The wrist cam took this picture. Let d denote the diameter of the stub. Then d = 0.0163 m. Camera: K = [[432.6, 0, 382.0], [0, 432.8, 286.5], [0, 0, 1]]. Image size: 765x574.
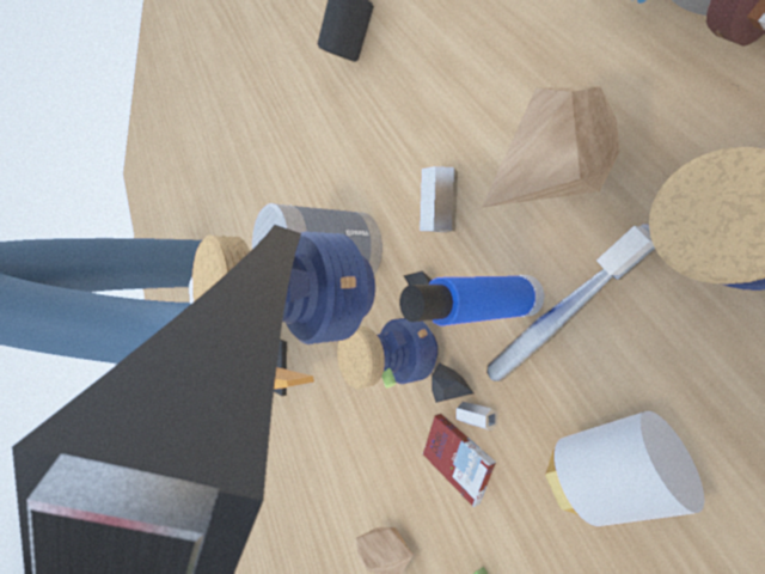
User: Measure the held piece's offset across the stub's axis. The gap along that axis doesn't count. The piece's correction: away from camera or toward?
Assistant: Toward the camera.
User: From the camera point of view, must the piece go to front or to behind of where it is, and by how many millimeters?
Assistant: To front, 11.3 mm
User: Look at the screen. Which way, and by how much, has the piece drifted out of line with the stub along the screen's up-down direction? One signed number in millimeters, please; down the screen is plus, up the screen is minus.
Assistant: -8.5 mm
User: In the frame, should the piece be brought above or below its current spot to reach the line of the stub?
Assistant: Below
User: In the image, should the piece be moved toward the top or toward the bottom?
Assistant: Bottom
